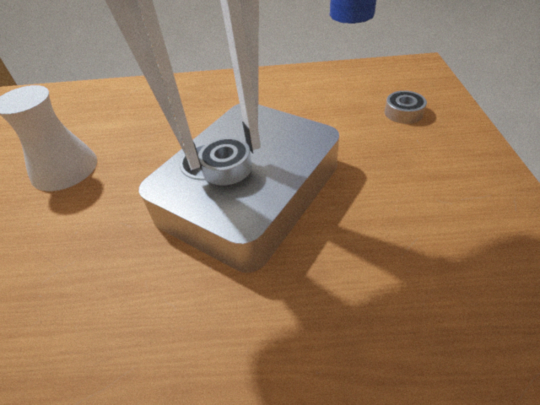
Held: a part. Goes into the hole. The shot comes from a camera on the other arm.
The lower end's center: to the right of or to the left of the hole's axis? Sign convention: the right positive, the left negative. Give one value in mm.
10.8
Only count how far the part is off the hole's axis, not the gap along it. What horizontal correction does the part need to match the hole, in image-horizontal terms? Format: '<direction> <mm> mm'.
left 10.8 mm
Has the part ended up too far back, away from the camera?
No
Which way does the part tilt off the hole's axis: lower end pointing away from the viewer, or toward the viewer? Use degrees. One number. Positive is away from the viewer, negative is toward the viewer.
-1
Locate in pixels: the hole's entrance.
(207, 159)
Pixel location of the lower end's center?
(227, 167)
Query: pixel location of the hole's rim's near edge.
(210, 175)
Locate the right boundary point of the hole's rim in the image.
(231, 154)
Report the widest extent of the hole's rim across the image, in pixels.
50
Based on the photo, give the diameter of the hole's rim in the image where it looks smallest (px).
31
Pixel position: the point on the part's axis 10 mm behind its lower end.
(224, 154)
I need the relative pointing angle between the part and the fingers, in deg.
8
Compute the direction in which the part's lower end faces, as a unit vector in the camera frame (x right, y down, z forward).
[0.09, 0.69, 0.72]
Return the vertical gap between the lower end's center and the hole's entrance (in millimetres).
1.6
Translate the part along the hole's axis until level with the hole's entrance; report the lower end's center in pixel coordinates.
(227, 169)
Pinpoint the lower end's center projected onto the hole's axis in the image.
(206, 157)
